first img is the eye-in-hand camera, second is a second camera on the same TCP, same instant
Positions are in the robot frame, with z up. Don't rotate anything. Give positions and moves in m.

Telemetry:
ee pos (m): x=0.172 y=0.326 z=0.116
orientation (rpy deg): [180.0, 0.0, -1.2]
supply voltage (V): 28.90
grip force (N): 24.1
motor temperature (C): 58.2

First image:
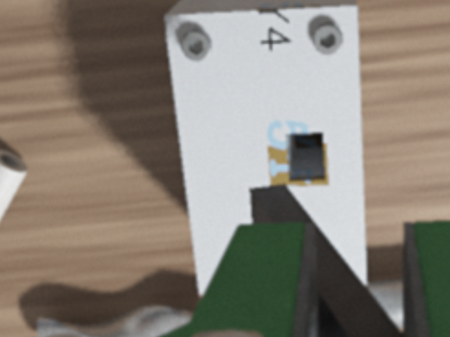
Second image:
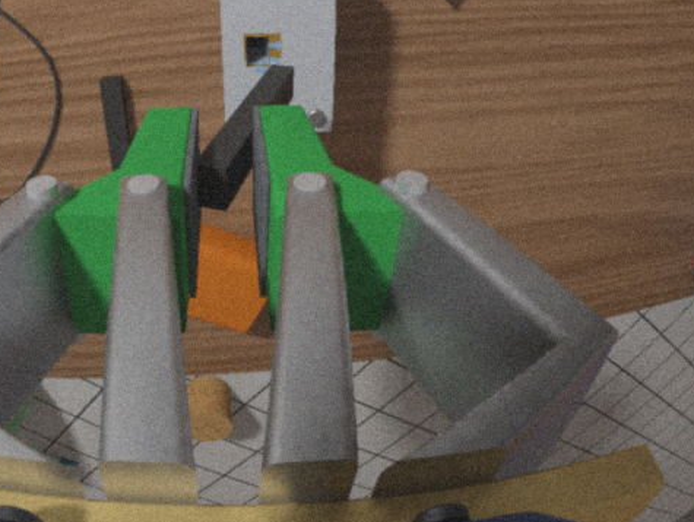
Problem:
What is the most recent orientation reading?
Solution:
[180.0, 0.0, -1.2]
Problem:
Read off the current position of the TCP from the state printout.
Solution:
x=0.172 y=0.326 z=0.116
